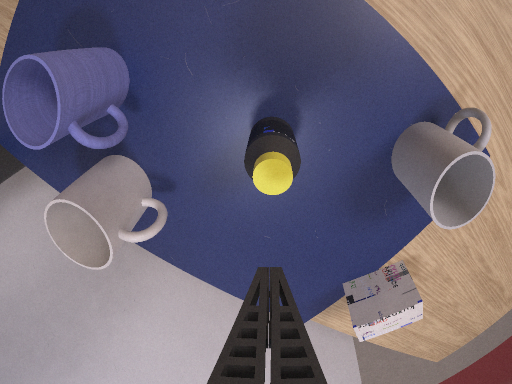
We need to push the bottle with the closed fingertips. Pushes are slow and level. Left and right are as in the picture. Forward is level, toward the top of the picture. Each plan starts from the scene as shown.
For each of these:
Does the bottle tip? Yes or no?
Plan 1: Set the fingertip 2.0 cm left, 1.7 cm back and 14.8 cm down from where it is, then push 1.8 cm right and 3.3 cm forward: No
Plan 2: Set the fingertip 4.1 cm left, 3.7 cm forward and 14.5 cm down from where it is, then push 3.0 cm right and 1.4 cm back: No
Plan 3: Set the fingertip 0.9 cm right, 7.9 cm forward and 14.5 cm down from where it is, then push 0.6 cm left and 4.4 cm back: No
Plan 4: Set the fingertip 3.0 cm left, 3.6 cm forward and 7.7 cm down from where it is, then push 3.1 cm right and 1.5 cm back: Yes
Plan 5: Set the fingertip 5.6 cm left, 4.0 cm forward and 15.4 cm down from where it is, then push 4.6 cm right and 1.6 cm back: No
